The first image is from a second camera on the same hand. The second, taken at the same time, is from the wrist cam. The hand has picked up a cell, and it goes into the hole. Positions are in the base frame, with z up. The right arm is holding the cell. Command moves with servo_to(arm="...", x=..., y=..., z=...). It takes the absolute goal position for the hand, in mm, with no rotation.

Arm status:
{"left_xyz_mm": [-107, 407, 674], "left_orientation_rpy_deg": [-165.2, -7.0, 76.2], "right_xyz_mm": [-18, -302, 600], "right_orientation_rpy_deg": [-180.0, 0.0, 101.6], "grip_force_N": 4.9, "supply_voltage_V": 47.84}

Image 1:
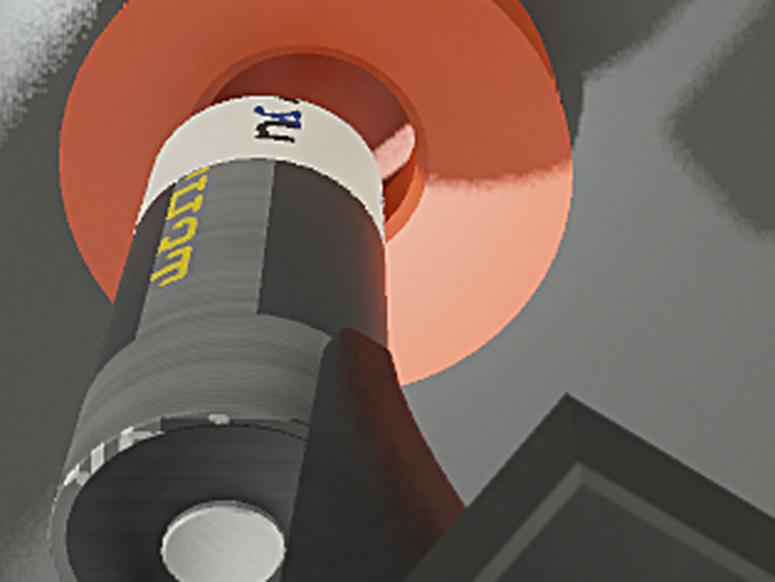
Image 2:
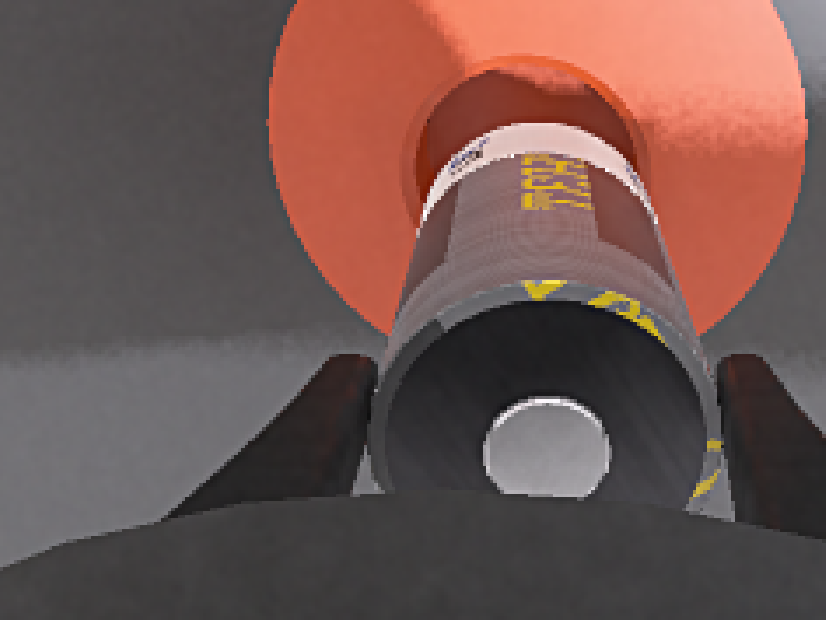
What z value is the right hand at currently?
600
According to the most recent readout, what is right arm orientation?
[-180.0, 0.0, 101.6]
